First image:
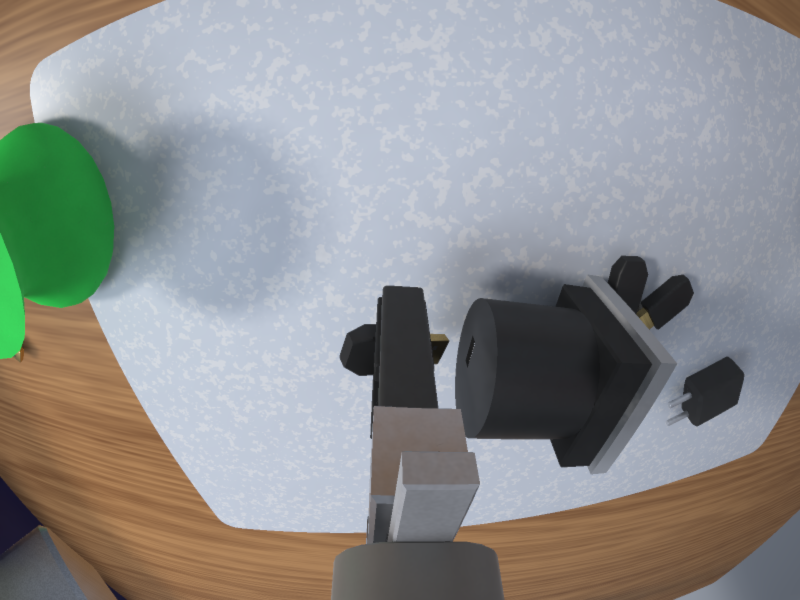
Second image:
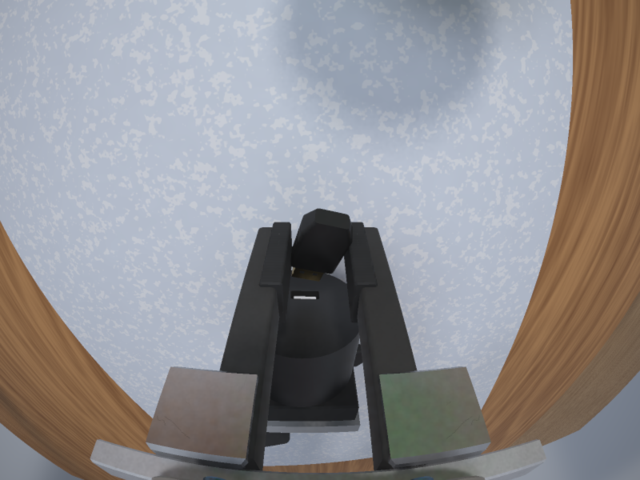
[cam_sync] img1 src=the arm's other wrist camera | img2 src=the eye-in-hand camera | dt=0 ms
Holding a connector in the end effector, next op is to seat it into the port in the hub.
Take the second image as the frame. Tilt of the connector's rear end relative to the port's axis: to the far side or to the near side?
Near side

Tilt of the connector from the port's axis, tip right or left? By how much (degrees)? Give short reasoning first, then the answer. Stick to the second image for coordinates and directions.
Tip at (305, 274)
30 mm back along its center line: (324, 235)
If it were straight, that would be at (308, 211)
The difference has a component of 16.4 px right
At about 2.8 px/mm, that's 16.4 / 2.8 = 5.9 mm
Its rear end leans asin(5.9 / 30) = 11° that way, so its tip points left
=> 11° left

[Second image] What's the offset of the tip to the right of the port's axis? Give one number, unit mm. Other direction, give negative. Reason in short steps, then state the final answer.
Tip at (305, 274), port at (305, 294)
Gap along the axis ≈ 11.6 mm
Pushed straight in, it lands at (305, 294)
Its miss has a component of 0.1 px right
Scale that way ≈ 2.25 px/mm
Offset = 0.1 / 2.25 = 0.0 mm
=> 0.0

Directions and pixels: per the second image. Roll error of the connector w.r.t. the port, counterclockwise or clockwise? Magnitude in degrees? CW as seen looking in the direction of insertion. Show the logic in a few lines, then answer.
Across its tip, its midline runs from (291, 272) to (319, 277)
Matched to the port, that would run from (291, 272) to (319, 276)
So it's rolled about 2° clockwise
=> 2° clockwise
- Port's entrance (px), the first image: (470, 351)
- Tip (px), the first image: (441, 349)
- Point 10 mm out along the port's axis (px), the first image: (445, 349)
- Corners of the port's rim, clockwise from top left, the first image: (472, 334), (475, 342), (467, 368), (465, 360)
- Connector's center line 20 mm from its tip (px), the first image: (397, 350)
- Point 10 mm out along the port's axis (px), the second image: (305, 277)
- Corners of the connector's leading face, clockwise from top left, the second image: (292, 267), (319, 272), (319, 281), (291, 276)
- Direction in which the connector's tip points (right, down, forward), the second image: [-0.25, 0.53, 0.81]
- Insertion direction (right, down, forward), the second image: [-0.05, 0.84, 0.54]
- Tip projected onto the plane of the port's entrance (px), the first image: (470, 351)
